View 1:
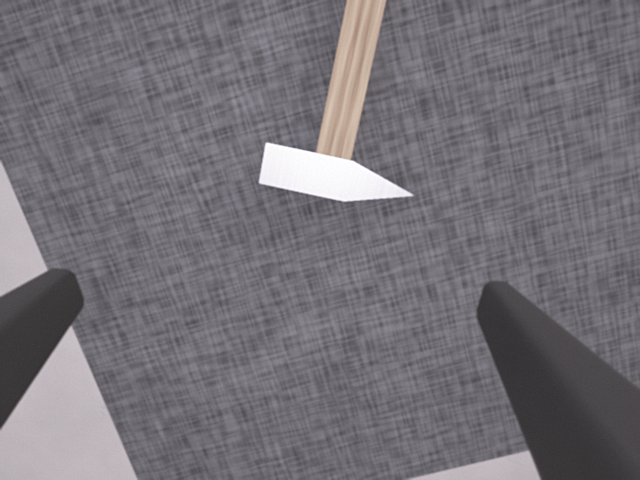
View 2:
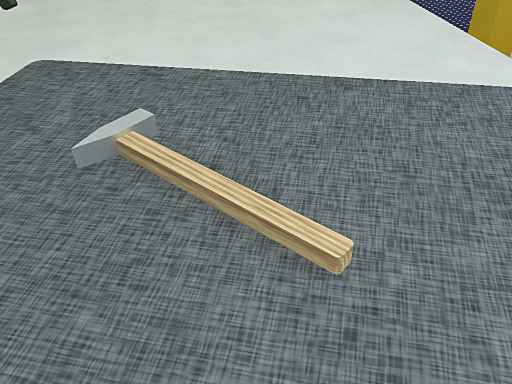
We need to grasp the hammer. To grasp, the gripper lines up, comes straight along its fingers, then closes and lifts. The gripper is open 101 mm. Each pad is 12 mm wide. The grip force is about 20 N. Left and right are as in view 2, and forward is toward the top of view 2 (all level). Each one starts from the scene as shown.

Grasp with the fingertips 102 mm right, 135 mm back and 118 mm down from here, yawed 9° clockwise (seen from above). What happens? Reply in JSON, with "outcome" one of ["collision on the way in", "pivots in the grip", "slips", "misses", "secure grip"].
{"outcome": "pivots in the grip"}

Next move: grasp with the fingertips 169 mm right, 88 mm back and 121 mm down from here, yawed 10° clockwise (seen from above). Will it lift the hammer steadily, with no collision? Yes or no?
No
